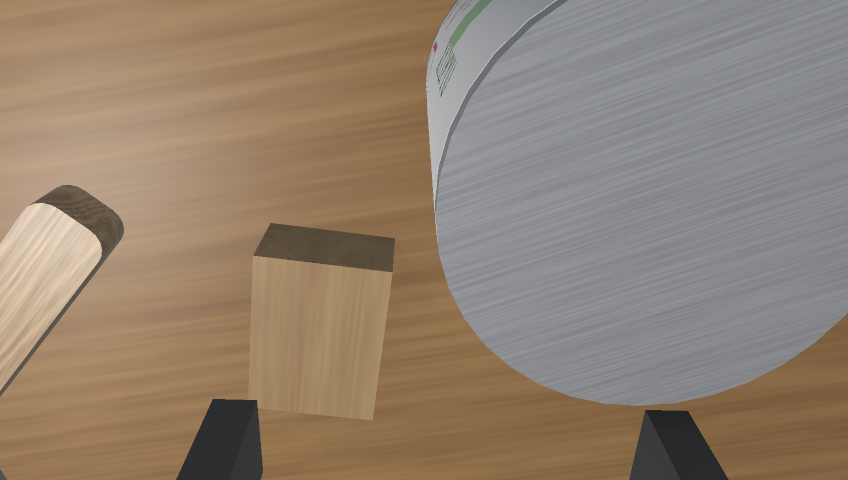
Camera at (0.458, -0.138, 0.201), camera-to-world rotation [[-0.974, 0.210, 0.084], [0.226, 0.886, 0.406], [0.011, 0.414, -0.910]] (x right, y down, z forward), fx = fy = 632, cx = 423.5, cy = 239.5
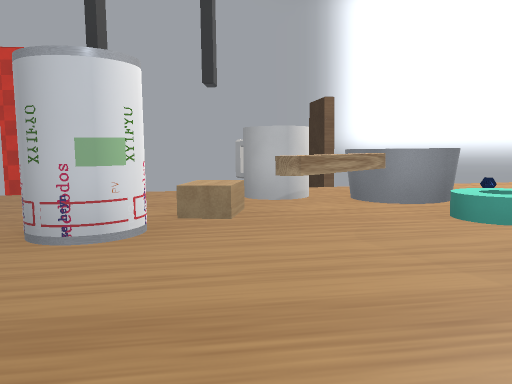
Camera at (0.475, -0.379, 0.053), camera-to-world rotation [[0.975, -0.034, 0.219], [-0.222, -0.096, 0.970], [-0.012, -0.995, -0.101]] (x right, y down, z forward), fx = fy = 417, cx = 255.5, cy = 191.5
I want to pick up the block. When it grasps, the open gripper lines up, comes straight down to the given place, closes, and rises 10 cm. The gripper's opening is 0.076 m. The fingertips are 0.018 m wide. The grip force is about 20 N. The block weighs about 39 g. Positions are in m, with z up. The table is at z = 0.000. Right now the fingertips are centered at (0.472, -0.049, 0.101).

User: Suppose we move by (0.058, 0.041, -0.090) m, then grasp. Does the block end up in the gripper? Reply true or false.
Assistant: true

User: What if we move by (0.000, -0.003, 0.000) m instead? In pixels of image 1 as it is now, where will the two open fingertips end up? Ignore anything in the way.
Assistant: (256, 422) and (634, 431)

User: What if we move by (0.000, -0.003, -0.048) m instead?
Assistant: (297, 302) and (579, 310)

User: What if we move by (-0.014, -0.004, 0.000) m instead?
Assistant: (321, 404) and (702, 414)
